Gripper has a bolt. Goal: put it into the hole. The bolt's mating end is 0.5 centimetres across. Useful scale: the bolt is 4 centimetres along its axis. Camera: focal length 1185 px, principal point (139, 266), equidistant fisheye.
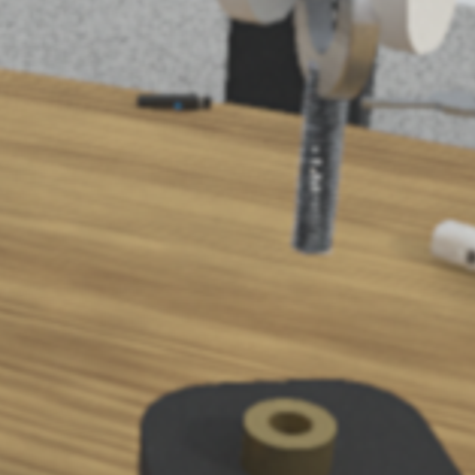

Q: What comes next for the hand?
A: It's lined up and straight, so slide it straight in.
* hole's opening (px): (290, 423)
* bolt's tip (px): (311, 248)
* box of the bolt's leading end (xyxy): [290, 240, 331, 256]
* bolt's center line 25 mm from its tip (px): (331, 38)
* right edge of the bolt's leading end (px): (331, 250)
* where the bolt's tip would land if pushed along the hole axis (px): (291, 423)
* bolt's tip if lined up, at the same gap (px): (310, 248)
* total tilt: 0 degrees
